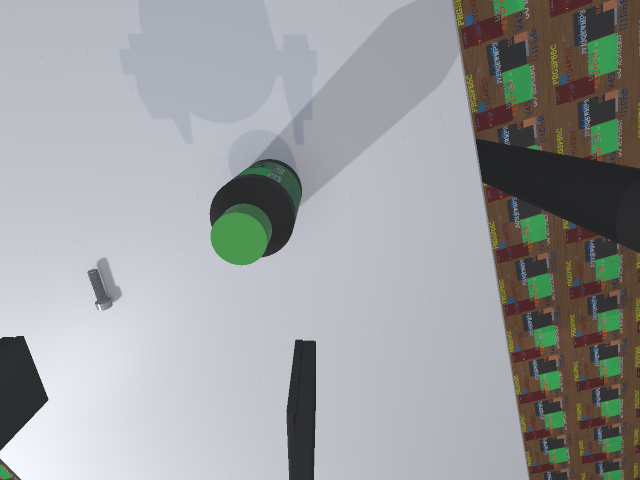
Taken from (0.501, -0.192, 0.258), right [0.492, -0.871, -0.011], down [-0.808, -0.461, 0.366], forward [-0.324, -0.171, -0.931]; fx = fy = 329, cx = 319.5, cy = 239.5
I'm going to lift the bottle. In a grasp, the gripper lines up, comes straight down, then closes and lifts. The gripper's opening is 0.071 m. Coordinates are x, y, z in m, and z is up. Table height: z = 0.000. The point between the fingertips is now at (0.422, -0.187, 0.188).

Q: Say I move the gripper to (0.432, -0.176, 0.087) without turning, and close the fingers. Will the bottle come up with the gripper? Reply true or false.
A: true

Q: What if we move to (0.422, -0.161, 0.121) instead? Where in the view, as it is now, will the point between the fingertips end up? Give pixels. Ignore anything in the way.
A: (177, 238)

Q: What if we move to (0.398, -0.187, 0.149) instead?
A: (188, 340)

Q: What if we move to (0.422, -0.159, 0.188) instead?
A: (62, 327)
